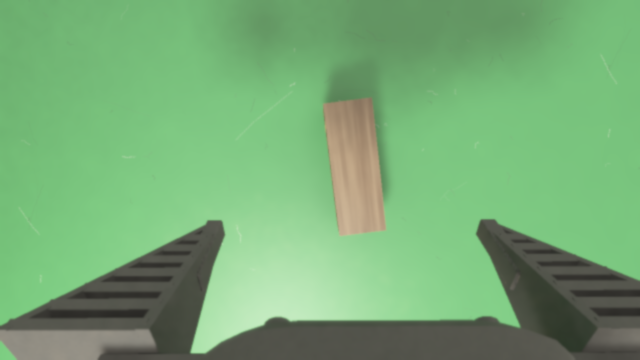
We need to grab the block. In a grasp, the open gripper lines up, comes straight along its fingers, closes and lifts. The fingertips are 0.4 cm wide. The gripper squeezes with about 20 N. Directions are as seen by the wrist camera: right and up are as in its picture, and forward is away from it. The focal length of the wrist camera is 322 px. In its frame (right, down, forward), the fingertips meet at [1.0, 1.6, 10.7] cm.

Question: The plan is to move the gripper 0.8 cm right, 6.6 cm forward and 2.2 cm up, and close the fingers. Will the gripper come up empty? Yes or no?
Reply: No

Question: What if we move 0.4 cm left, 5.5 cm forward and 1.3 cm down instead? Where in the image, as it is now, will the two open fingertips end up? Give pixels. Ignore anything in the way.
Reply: [249, 236] and [416, 236]

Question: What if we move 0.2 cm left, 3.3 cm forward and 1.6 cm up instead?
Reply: [242, 178] and [436, 178]

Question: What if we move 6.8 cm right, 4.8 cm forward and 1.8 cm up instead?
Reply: [395, 175] and [570, 175]

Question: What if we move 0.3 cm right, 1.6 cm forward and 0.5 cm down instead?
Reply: [244, 234] and [465, 233]

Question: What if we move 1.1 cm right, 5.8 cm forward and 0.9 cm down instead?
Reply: [278, 227] and [442, 227]
